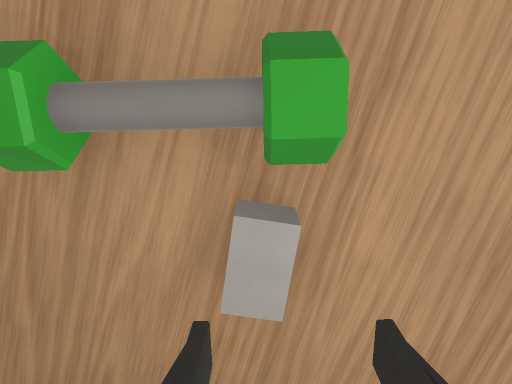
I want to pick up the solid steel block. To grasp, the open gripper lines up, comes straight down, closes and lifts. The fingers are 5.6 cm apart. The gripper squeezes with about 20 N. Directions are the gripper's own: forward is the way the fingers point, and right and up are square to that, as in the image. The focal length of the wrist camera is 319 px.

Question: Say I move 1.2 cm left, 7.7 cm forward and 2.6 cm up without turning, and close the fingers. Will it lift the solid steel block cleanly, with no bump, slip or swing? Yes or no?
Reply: Yes

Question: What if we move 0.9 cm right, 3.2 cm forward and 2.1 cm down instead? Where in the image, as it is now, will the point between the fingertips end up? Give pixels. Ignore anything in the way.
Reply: (304, 331)

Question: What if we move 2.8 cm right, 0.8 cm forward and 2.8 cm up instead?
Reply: (371, 258)

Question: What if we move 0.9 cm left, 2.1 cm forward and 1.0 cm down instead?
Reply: (266, 327)
